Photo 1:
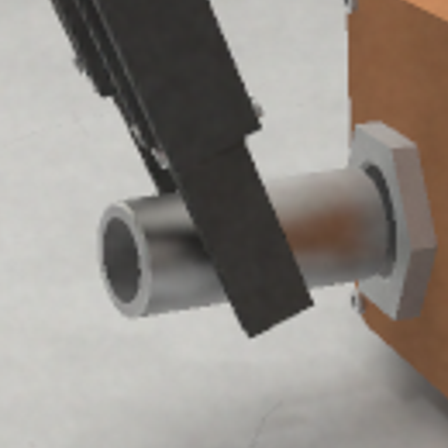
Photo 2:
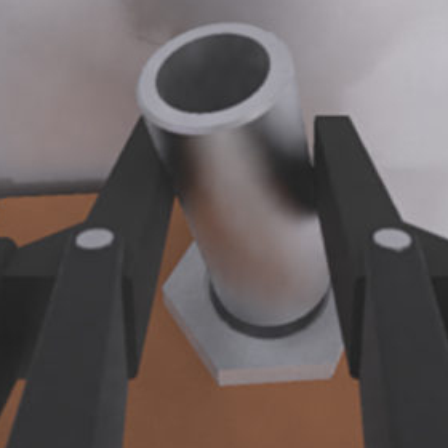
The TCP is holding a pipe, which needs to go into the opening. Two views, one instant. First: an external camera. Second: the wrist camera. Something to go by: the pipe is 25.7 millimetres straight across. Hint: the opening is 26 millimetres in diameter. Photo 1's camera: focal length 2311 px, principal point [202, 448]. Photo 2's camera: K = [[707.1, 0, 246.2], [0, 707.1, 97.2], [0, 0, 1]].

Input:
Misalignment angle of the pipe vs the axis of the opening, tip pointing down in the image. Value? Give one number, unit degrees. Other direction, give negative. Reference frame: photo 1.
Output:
-1
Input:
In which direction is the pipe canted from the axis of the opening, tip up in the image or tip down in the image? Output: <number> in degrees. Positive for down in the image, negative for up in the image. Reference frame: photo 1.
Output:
-1
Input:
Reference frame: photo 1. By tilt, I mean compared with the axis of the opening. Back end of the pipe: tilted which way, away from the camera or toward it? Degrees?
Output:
Toward the camera, 12°
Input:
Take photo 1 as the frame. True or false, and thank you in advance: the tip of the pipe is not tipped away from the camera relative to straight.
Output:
False
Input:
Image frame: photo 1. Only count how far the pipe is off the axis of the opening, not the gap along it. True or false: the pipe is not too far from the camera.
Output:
False
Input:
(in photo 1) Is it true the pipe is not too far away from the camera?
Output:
No
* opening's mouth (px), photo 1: [374, 222]
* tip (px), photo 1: [357, 223]
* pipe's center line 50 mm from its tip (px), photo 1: [160, 254]
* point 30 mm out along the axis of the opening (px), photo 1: [248, 239]
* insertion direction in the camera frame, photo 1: [0.96, -0.15, 0.24]
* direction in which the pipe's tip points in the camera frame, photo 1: [0.89, -0.17, 0.43]
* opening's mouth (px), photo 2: [267, 281]
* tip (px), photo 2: [272, 270]
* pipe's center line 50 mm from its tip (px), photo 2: [224, 112]
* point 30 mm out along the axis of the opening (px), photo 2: [271, 190]
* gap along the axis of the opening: 3.7 mm
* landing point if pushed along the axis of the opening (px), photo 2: [271, 281]
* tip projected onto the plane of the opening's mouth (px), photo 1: [373, 221]
